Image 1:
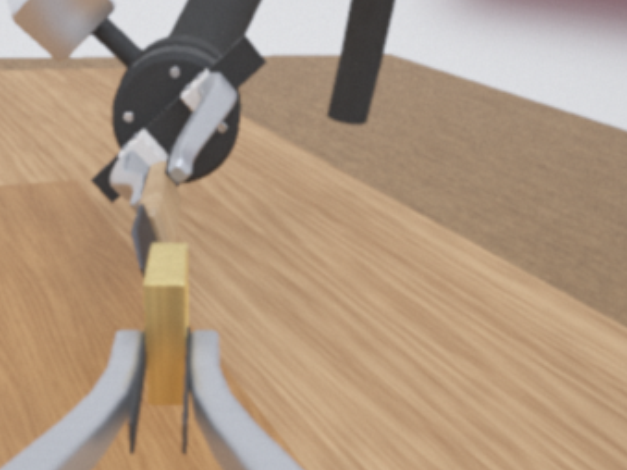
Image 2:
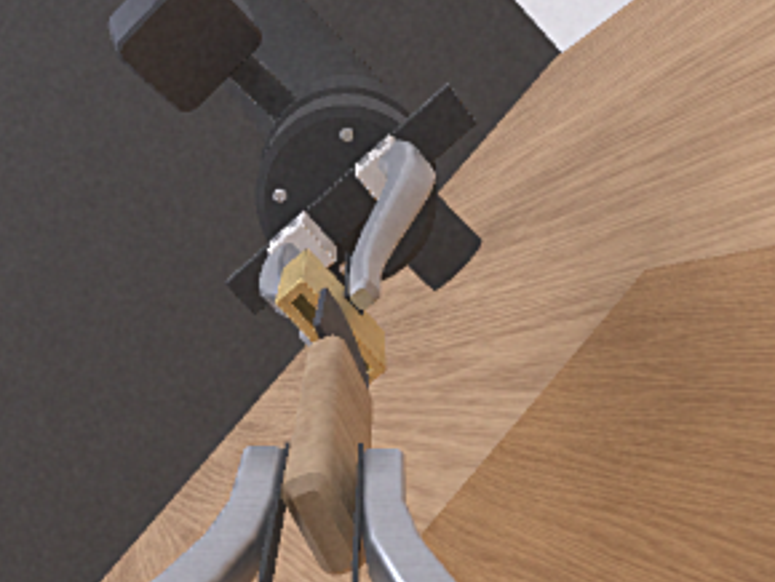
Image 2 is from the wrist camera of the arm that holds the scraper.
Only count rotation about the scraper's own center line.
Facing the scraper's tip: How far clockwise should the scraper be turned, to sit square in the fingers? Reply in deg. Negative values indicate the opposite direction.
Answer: -24
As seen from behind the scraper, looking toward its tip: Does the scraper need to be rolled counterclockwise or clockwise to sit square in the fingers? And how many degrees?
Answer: clockwise, 24°
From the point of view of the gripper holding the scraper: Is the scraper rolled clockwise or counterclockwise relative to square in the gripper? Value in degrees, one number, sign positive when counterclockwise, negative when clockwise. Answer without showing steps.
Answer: 24
